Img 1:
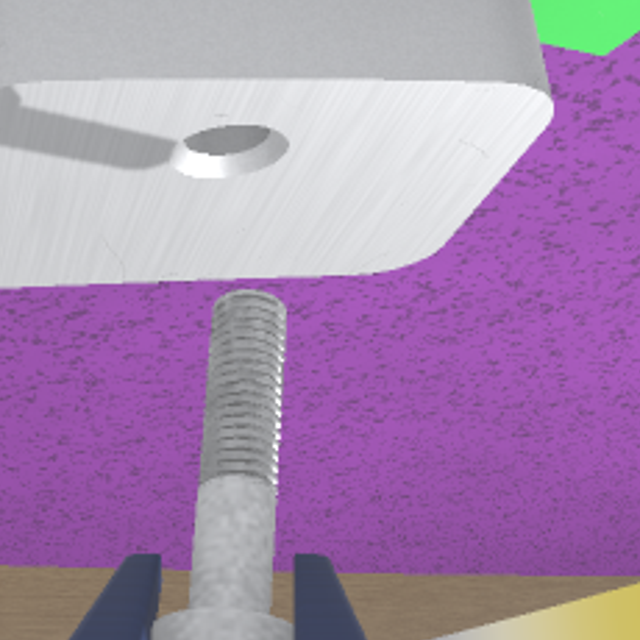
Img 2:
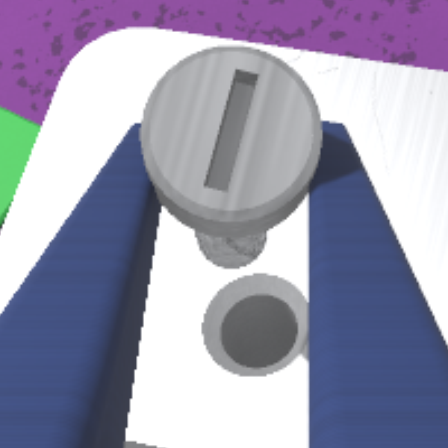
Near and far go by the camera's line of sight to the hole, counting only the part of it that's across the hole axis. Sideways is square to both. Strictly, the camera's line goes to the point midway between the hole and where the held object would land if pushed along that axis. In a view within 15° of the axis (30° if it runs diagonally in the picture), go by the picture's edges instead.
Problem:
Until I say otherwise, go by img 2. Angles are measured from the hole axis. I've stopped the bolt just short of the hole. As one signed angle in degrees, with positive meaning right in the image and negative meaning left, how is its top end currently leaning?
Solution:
4°
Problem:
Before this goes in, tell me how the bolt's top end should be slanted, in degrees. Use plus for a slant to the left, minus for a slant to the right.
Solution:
+4°
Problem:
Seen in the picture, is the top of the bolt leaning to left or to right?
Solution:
right
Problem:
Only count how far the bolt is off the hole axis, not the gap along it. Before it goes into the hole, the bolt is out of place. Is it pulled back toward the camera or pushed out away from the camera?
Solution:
Pushed out
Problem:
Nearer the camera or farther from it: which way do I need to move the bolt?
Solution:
Nearer the camera.
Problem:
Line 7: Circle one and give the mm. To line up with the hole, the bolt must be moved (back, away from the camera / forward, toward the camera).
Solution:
Forward, toward the camera, 3 mm
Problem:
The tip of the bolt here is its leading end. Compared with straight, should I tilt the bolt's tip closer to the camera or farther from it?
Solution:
Closer to the camera.
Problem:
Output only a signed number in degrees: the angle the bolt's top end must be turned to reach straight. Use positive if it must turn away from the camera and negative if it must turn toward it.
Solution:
18
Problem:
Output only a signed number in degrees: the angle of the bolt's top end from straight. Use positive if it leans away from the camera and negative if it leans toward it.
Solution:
-18
